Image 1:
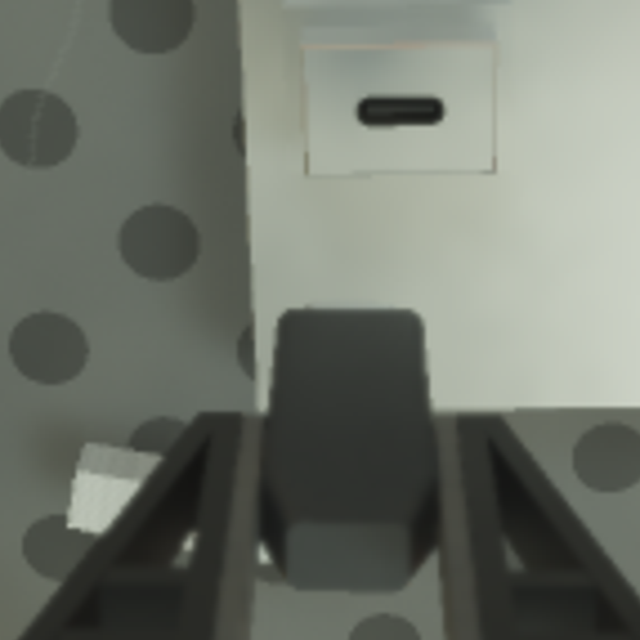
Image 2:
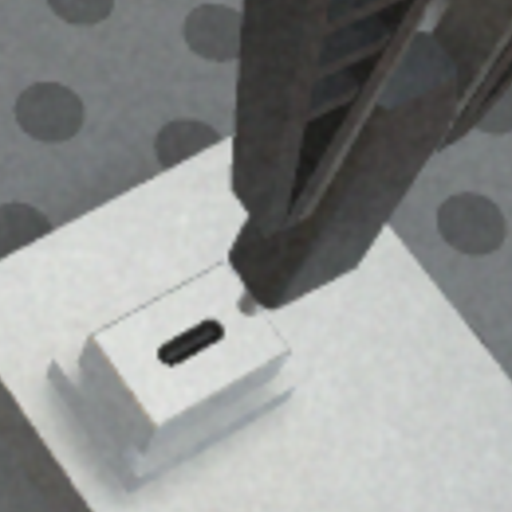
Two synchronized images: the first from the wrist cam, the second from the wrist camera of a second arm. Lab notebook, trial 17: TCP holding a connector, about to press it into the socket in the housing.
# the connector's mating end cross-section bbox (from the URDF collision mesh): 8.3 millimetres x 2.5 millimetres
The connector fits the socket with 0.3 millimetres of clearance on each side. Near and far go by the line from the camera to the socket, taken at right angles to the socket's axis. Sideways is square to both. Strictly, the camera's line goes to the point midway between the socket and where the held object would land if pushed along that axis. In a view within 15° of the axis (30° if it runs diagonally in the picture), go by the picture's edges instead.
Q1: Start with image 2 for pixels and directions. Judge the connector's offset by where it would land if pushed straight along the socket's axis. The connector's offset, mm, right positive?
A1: 4.9 mm
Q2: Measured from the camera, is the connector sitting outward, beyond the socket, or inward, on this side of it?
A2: Inward
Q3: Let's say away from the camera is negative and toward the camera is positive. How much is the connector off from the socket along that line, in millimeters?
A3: +7.9 mm
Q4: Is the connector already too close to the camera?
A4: Yes
